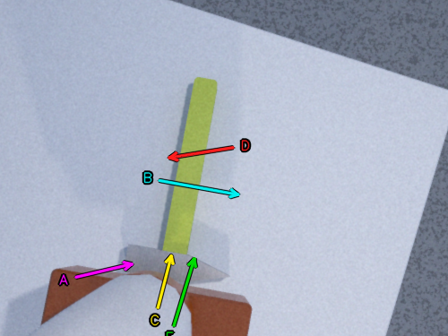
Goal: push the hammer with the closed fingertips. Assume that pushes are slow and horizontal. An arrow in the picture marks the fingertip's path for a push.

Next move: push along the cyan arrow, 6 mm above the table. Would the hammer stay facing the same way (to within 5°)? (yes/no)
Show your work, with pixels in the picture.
The push goes from [159, 180] to [237, 194].
In the picture, it goes mostly right.
The center of mass is at [171, 254].
The push's line passes above the center of mass.
Pushing right, above the center of mass, turns it clockwise.
Answer: no
